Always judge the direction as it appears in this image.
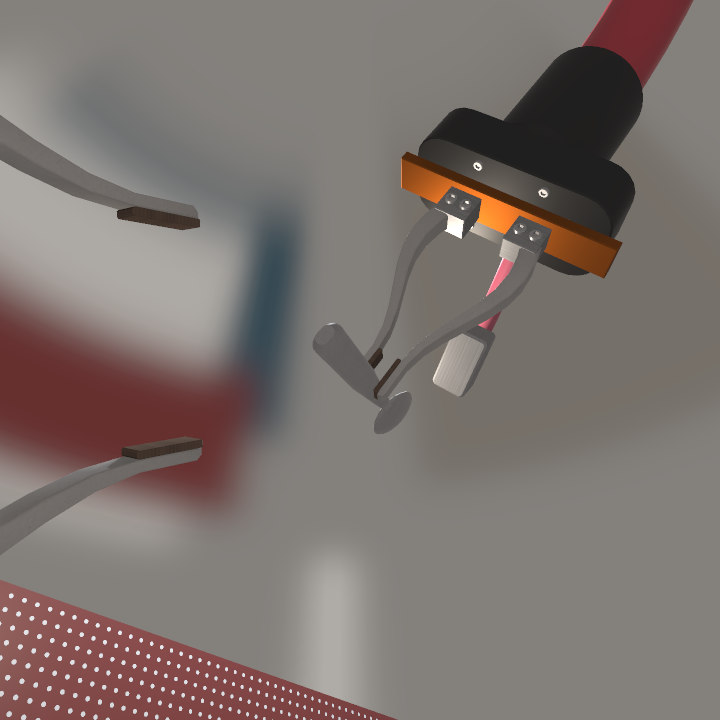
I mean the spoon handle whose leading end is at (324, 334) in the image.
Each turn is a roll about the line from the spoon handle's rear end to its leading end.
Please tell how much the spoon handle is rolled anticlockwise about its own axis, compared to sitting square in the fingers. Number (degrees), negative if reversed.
-9.8

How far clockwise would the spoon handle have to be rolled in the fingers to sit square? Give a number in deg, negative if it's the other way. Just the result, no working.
-9.8
